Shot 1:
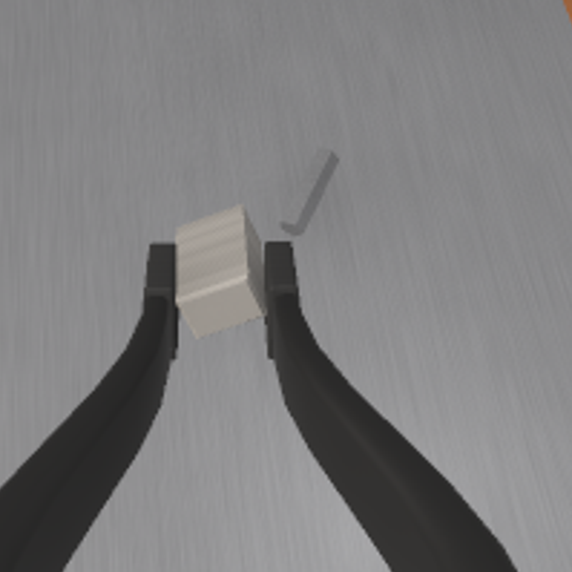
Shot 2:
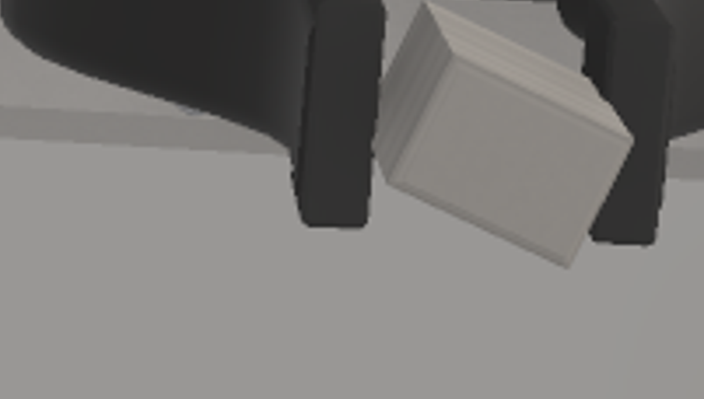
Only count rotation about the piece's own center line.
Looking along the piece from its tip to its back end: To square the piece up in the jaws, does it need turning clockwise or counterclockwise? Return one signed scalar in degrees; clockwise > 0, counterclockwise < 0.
-22.0

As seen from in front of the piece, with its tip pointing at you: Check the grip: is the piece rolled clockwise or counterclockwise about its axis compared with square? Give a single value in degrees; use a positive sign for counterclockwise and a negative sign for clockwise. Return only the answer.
-22.0
